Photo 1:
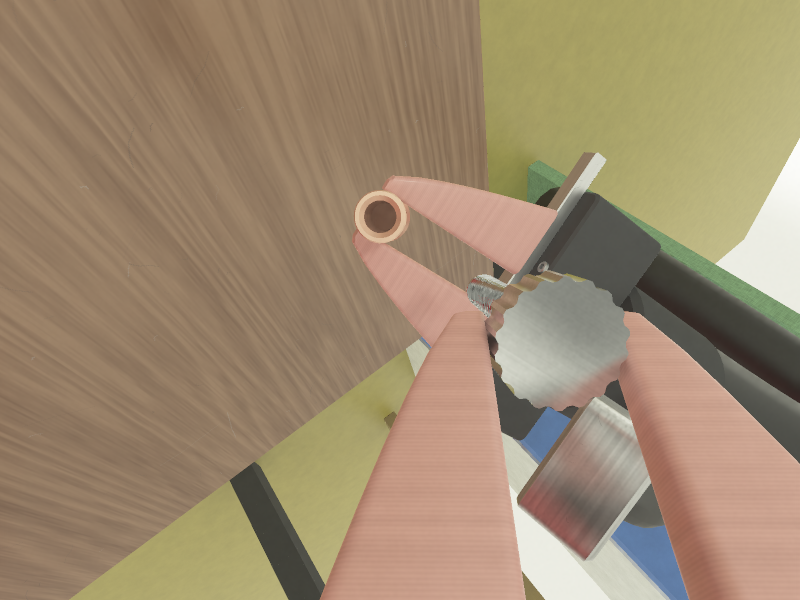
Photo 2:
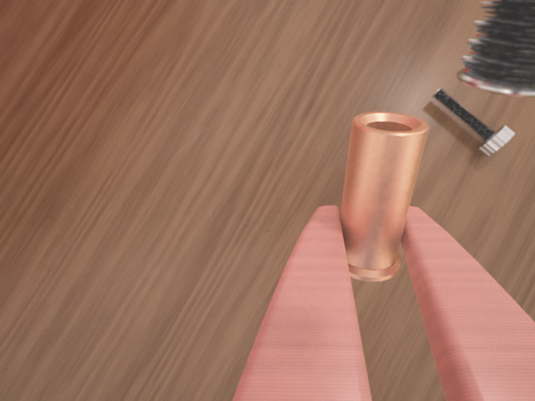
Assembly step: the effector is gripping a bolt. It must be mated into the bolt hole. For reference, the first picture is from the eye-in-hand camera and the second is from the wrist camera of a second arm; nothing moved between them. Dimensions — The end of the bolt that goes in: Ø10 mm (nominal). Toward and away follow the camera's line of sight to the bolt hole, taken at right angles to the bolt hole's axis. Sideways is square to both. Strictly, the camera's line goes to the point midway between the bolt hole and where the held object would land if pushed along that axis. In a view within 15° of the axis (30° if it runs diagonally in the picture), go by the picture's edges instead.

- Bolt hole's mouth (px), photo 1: (380, 216)
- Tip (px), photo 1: (482, 290)
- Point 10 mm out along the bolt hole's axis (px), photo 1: (378, 216)
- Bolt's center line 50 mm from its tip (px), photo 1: (539, 329)
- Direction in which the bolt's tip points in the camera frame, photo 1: [-0.06, -0.17, 0.98]
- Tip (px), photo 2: (502, 84)
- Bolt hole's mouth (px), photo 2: (389, 121)
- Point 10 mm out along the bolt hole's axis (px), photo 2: (398, 76)
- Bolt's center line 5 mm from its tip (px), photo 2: (523, 34)
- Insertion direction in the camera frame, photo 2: [0.00, 0.86, 0.51]
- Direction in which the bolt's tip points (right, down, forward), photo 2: [-0.03, 0.82, 0.57]
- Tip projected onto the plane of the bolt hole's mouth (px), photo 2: (460, 207)
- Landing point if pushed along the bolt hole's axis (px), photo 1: (474, 283)
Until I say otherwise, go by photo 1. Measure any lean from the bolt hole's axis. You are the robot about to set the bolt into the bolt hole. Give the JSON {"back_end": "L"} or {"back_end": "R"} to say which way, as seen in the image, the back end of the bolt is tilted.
{"back_end": "R"}
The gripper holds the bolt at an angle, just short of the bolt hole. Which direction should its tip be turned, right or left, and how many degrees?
Right, 4.3 degrees
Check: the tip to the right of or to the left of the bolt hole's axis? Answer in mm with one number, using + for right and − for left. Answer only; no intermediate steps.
30.9
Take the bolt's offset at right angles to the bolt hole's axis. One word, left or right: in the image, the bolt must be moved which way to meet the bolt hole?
left
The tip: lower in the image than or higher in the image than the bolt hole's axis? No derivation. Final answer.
Lower
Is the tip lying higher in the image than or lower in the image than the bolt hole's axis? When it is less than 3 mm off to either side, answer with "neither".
Lower
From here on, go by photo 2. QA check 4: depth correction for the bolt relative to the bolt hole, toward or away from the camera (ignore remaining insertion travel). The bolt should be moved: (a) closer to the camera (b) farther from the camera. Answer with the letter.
b
